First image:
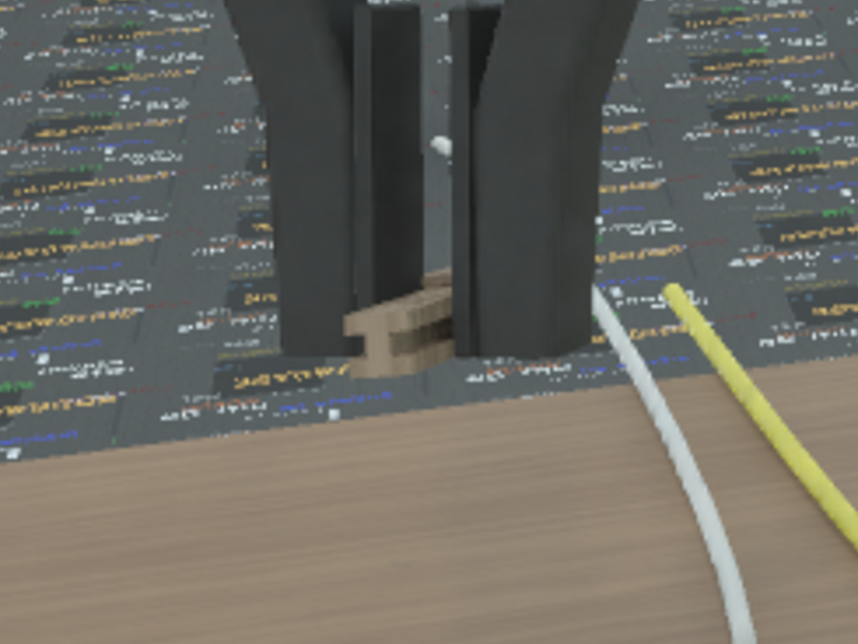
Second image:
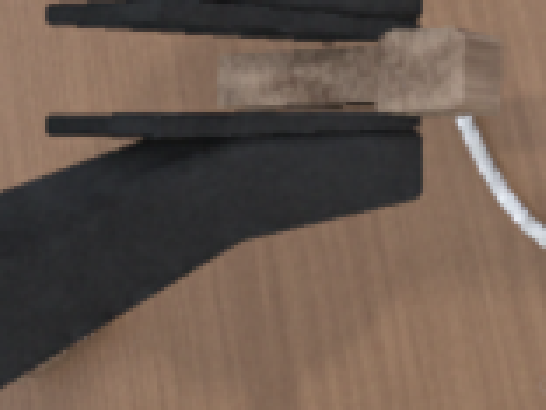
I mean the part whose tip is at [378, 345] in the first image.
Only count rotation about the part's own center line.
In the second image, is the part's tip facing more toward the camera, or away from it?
Away

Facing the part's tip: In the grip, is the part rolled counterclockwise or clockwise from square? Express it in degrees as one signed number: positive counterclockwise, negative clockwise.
+5
